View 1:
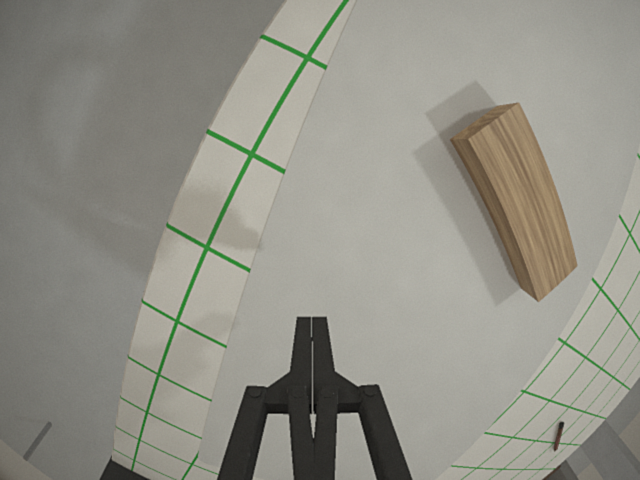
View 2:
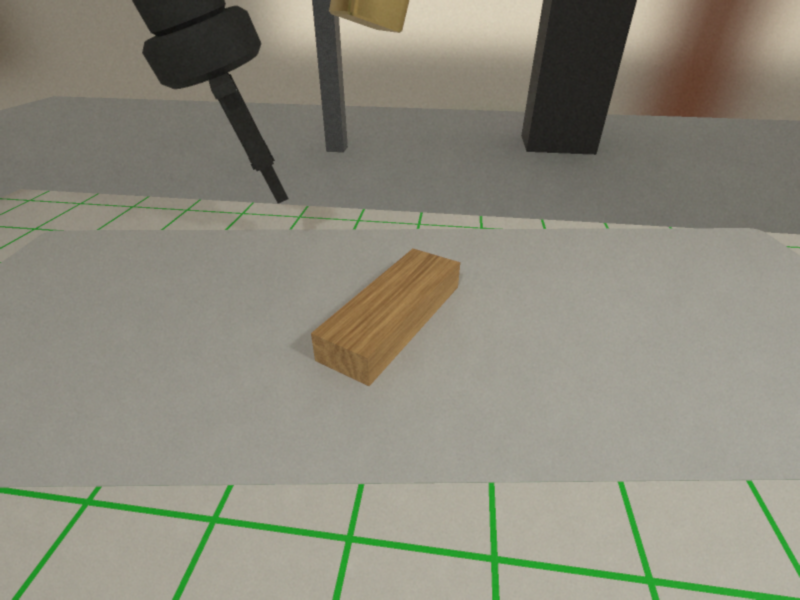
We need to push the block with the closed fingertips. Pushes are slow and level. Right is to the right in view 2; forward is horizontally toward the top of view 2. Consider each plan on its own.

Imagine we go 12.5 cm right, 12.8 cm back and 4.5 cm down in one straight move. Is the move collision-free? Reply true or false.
false

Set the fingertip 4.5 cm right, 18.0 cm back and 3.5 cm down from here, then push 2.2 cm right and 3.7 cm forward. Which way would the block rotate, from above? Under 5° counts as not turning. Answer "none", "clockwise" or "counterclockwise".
none

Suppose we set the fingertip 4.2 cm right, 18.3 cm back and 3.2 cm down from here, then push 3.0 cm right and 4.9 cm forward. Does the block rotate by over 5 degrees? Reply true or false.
false

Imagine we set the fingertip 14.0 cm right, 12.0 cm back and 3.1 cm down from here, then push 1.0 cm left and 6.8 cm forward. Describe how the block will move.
It slides, and turns counterclockwise by about 15° (seen from above).

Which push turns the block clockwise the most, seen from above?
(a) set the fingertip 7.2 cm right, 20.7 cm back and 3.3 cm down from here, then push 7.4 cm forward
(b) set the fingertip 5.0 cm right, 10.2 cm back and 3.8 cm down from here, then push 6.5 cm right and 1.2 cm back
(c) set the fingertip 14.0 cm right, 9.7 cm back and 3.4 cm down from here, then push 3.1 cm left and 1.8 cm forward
(a)

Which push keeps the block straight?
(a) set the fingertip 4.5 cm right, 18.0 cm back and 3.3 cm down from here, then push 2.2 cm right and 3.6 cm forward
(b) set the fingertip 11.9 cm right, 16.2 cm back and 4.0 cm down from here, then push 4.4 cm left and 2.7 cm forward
(a)

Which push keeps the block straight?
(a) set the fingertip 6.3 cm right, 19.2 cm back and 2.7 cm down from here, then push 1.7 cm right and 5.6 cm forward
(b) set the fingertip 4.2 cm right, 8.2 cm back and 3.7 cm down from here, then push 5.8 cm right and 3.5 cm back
(a)

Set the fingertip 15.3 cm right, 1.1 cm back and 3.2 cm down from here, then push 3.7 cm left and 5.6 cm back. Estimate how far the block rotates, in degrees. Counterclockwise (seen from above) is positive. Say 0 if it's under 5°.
0

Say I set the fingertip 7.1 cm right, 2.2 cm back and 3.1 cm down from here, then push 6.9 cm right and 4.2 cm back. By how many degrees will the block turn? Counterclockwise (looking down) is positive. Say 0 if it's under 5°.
-32

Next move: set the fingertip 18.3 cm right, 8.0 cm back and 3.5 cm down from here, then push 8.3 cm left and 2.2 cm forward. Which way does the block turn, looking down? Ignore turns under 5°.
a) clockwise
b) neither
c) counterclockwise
c

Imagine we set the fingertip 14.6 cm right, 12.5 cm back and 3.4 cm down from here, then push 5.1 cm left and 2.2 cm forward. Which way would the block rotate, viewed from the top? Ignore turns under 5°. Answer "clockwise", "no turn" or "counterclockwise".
no turn
